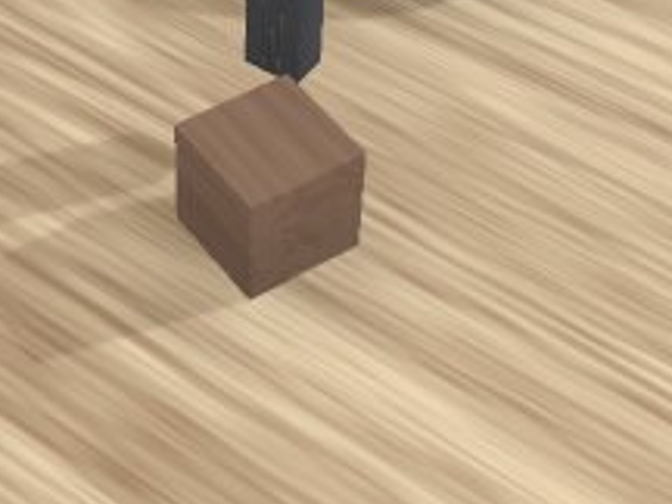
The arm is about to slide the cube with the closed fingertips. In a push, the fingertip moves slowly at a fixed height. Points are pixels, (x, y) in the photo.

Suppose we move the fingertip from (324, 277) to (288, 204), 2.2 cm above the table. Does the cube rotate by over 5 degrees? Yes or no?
No

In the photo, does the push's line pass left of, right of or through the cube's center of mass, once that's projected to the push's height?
Through it

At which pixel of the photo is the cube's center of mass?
(268, 185)

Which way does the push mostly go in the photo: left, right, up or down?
up
